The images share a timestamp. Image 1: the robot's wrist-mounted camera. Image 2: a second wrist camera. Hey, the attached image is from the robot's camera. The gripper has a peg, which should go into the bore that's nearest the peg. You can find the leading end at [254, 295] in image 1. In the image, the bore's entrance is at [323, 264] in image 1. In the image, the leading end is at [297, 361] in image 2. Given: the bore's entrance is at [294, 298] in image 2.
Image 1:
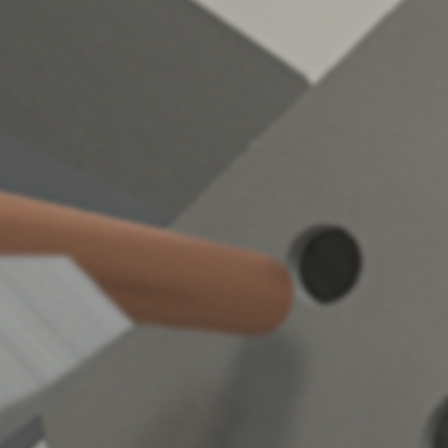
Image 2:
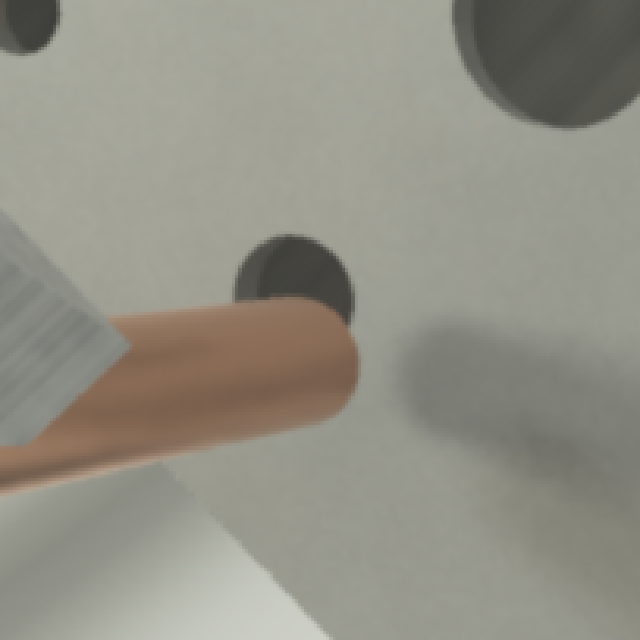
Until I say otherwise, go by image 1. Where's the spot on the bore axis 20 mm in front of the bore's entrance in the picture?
[225, 240]

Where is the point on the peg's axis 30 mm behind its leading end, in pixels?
[64, 262]

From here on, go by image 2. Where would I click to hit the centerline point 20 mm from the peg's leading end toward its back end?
[117, 392]

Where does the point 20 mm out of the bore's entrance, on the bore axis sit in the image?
[123, 317]

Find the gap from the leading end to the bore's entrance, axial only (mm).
7 mm

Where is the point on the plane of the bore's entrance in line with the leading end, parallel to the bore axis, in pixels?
[351, 352]

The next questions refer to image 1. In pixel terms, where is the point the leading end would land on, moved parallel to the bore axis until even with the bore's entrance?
[288, 301]

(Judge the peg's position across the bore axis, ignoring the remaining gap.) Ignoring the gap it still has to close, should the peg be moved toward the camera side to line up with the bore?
Yes

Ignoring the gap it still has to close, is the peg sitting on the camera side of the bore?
No

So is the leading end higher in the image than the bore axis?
No

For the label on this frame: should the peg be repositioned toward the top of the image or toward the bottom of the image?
Top
